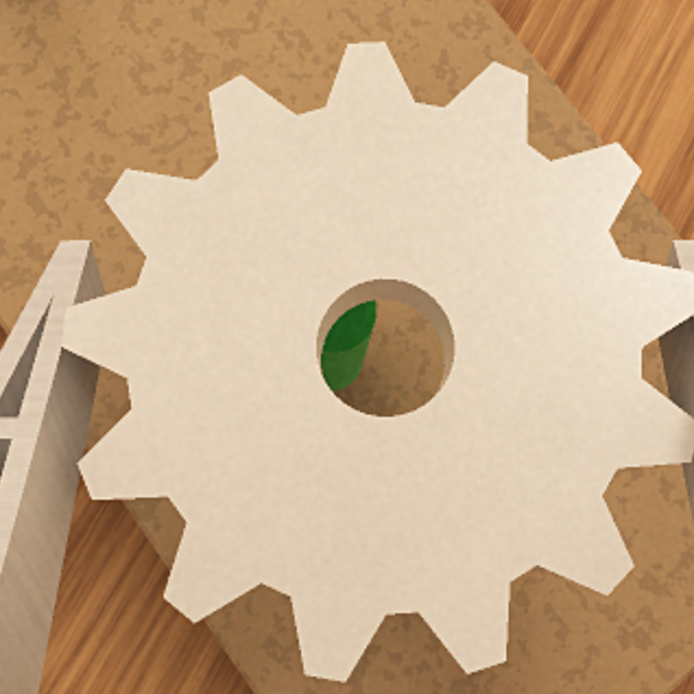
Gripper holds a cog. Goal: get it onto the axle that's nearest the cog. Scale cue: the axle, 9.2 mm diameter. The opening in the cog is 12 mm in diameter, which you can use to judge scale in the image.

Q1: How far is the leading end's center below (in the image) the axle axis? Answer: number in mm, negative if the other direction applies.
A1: +7

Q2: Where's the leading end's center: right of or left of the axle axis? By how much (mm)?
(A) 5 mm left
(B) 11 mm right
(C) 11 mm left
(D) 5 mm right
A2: D

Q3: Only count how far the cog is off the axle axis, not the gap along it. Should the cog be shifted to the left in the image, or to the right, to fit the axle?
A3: It should be shifted to the left.

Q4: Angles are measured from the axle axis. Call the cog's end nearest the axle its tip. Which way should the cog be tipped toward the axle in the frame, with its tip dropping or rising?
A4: dropping

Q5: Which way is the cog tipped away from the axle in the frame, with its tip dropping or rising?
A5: rising
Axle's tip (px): [334, 307]
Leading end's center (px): [382, 360]
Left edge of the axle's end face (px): [302, 306]
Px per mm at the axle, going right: 9.4
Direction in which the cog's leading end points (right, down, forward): [-0.02, 0.17, 0.99]

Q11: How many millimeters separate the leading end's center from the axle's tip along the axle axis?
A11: Hard to tell from nearly end-on: probably 1 to 14 mm. A side view would help.
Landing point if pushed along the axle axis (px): [376, 376]
